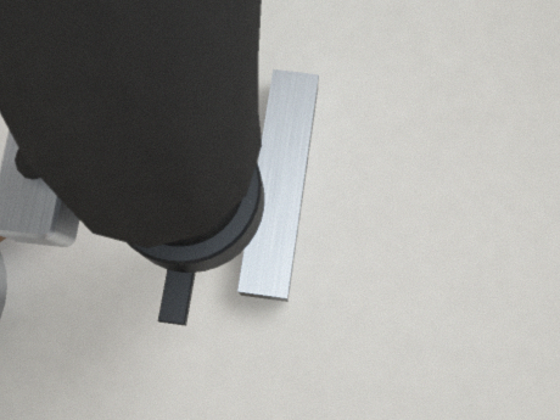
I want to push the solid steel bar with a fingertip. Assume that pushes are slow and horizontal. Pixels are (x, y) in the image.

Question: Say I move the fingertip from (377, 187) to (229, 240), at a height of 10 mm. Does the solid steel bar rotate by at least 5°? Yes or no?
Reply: Yes
